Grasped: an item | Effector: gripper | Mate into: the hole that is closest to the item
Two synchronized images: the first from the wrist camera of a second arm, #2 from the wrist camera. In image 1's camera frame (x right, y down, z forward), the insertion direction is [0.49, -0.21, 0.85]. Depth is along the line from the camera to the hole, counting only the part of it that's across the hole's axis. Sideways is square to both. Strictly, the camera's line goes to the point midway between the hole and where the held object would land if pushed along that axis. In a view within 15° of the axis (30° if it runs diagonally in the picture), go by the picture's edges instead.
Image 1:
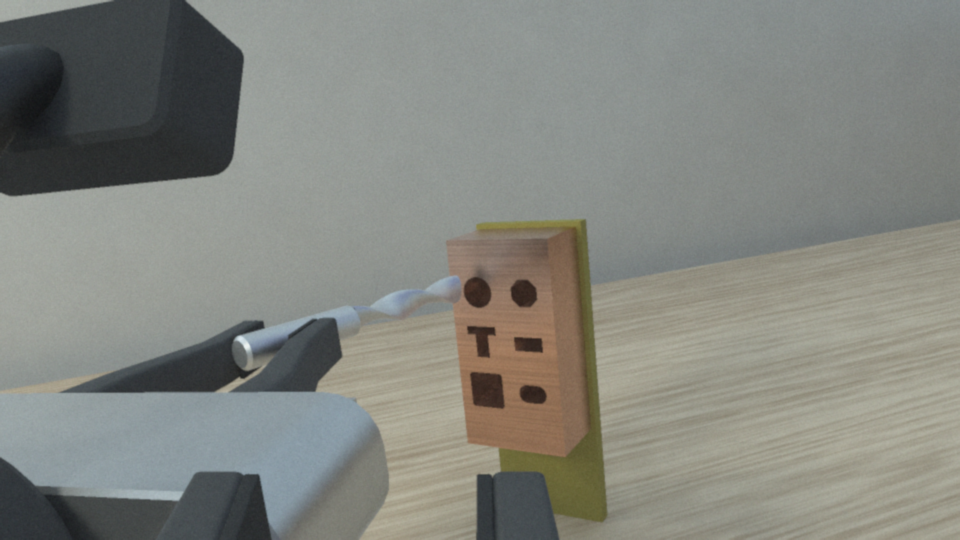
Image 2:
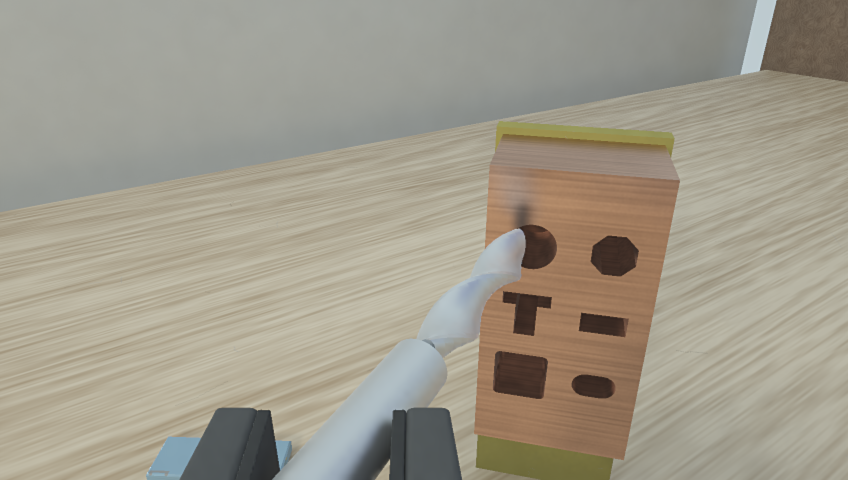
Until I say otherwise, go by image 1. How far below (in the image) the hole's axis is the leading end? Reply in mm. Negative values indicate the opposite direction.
-5.2

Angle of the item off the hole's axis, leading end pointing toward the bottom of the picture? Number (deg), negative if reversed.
5

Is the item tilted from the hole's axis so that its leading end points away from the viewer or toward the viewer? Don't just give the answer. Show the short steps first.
If it were straight, the item would be seen about 34° from end-on
It's seen about 46° from end-on
Its back end leans 46 - 34 = 12° away from the viewer, so its leading end points toward the viewer
So: toward

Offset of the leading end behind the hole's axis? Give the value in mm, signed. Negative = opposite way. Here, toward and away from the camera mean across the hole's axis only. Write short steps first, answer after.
Image 1: leading end at (456,288), hole at (477,292)
Image 2: leading end at (515,248), hole at (531,247)
Let g be the gap along the axis, d the offset away from image 1's camera, and s the offset downward in image 1
s ≈ -5.2 mm
In image 1 it looks 7.0 mm out along the axis: 0.54 g + 0.84 d + 0.01 s = 7.0
In image 2 it looks -4.1 mm across the axis (right is positive): -0.9 d + 0.44 s = -4.1
Solving: g = 9.9 mm, d = 2.0 mm
So: 2.0

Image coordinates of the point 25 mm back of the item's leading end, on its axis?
(413,301)

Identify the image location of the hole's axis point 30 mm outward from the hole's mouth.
(440,310)

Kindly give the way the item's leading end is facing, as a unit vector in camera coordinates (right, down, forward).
[0.67, -0.19, 0.72]

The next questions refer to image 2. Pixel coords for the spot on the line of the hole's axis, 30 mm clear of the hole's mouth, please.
(522,301)

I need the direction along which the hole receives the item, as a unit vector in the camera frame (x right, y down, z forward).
[0.23, -0.42, 0.88]

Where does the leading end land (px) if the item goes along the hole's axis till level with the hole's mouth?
(519,232)

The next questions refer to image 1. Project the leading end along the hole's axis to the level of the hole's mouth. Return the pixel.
(468,283)

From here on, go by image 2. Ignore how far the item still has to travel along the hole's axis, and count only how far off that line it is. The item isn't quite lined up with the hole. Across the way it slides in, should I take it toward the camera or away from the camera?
away

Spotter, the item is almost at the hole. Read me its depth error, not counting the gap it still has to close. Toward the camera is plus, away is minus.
+3.6 mm
